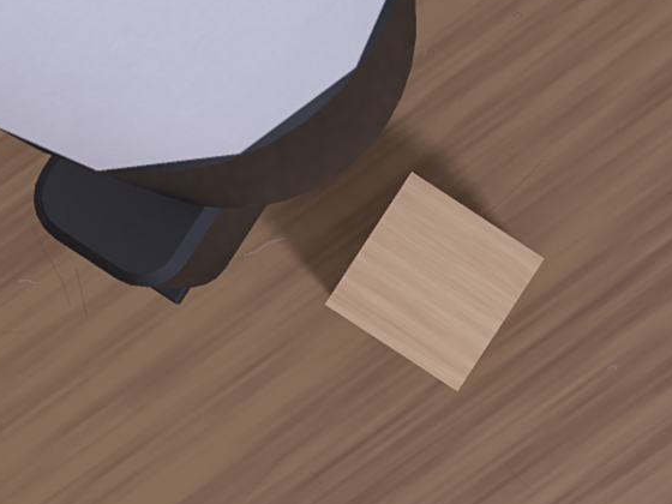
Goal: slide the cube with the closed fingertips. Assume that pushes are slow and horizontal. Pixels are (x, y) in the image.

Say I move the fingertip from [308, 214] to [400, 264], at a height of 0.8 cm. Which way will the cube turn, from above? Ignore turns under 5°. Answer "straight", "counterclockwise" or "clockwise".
straight
